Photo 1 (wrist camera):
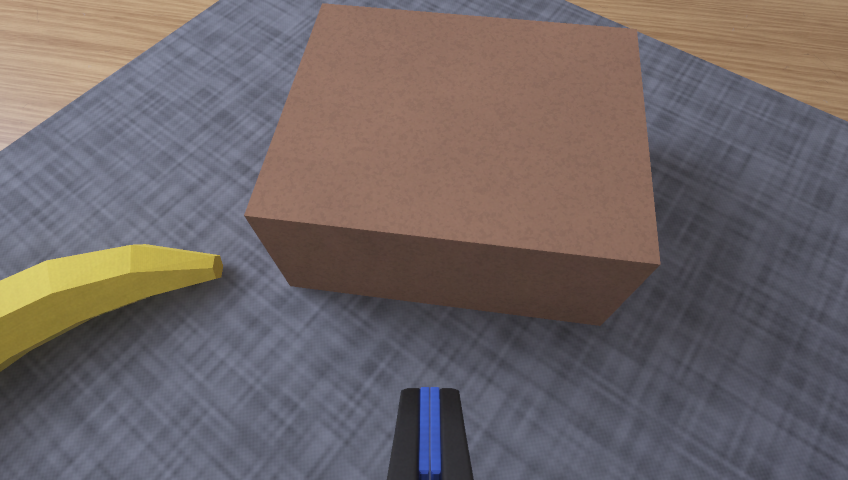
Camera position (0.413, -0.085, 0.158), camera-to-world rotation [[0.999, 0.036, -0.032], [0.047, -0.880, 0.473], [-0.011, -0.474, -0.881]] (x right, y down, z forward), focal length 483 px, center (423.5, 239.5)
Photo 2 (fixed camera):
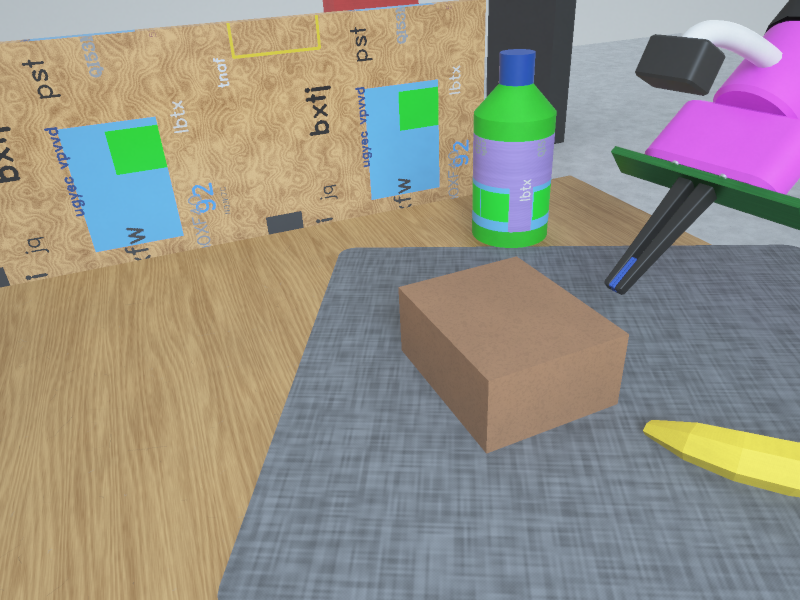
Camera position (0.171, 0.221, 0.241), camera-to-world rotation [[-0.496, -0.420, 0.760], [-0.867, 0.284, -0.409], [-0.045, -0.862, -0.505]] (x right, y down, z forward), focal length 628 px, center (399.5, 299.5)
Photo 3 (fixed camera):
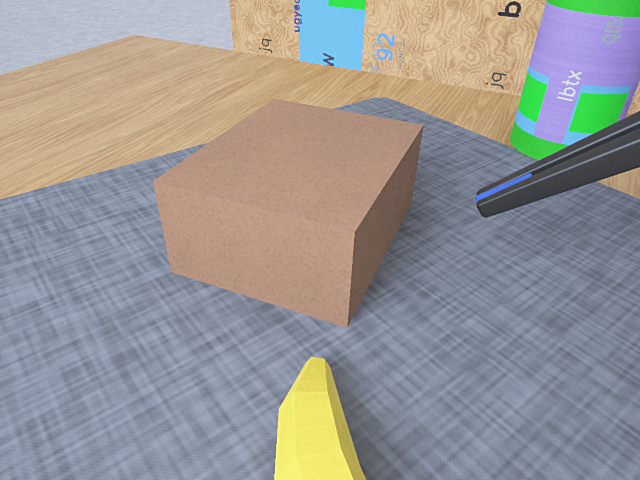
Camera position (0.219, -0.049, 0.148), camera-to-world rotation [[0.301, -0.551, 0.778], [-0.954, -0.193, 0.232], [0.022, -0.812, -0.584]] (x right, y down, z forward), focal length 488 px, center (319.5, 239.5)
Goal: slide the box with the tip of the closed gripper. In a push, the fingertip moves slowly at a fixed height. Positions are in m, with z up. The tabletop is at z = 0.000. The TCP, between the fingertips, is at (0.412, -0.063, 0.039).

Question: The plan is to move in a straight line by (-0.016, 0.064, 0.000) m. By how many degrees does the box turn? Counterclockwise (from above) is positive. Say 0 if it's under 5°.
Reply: -14

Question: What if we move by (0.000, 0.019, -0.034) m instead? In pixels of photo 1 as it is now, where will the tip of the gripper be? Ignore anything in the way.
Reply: (432, 354)
